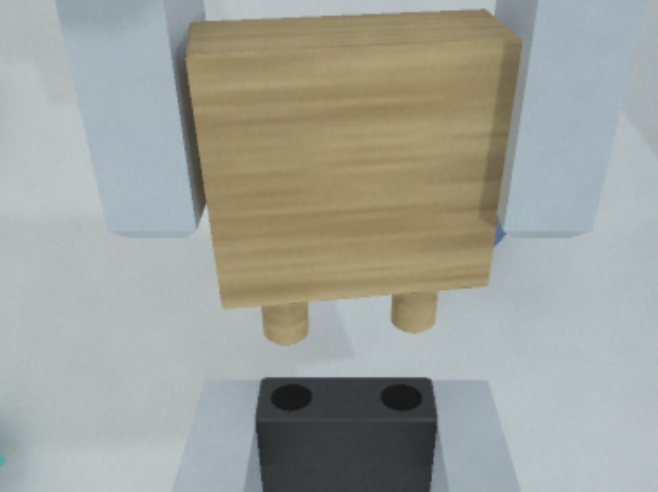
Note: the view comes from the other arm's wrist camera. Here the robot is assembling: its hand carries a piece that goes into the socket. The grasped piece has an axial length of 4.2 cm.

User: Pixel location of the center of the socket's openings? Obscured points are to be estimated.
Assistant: [346, 397]
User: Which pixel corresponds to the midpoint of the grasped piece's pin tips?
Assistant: [350, 328]
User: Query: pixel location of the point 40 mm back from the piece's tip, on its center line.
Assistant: [349, 50]
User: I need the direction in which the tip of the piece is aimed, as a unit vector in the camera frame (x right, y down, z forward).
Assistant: [0.01, 0.76, 0.65]
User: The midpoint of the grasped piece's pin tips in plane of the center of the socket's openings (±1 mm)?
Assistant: no
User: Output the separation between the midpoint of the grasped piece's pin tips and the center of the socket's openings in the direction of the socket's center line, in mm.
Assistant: 19.7 mm
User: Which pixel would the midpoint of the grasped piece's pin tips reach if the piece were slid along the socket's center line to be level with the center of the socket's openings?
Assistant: [349, 423]
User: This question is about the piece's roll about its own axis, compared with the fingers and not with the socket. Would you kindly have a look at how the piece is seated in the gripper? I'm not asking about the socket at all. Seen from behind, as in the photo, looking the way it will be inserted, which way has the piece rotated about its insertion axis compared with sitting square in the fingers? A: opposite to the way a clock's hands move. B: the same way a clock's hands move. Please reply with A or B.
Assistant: A
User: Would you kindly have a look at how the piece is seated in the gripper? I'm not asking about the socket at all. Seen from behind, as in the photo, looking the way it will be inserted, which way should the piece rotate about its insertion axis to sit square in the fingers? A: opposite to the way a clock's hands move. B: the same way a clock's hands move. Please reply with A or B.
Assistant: B
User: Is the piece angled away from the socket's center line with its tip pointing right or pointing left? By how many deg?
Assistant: right, 0.3°
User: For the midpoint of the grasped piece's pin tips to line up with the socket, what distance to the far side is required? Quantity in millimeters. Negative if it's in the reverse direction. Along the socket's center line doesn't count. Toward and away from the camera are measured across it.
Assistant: 7.1
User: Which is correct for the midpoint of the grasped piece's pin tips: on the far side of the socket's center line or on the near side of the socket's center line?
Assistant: near side
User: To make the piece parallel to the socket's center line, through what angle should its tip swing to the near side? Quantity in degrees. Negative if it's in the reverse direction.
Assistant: 2.2
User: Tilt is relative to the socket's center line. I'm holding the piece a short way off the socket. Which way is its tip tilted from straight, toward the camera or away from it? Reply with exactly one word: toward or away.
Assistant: away
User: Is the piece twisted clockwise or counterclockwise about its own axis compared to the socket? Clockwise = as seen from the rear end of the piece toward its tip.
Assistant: counterclockwise
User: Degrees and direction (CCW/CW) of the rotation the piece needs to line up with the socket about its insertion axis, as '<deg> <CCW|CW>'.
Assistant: 8.2 CW
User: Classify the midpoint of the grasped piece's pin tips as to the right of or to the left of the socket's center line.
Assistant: right
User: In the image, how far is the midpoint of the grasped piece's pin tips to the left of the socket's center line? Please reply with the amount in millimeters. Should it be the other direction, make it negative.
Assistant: -0.6
